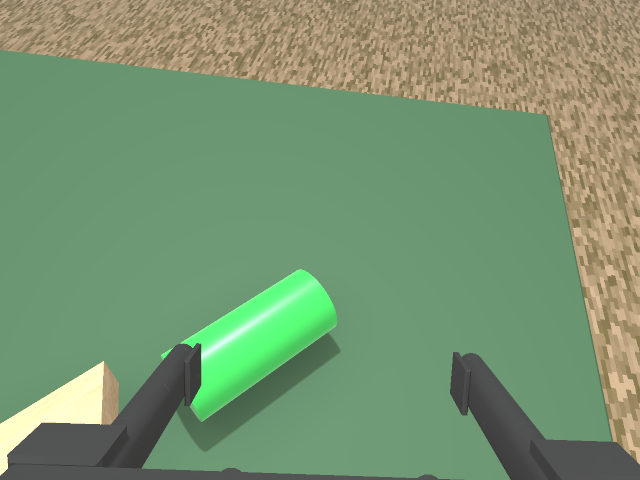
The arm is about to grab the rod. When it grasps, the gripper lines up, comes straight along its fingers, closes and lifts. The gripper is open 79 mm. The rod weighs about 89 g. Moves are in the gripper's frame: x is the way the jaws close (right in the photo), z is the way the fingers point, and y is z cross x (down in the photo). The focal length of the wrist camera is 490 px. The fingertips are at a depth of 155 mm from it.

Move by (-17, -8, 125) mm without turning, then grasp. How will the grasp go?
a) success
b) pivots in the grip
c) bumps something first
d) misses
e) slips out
e

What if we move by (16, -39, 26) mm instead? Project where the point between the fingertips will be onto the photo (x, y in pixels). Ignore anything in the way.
(374, 235)

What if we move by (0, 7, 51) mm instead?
(325, 333)

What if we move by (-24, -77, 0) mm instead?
(251, 115)

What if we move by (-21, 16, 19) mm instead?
(267, 386)

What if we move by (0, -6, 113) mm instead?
(326, 270)

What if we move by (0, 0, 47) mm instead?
(326, 320)

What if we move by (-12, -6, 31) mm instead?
(295, 316)

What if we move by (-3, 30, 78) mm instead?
(317, 359)
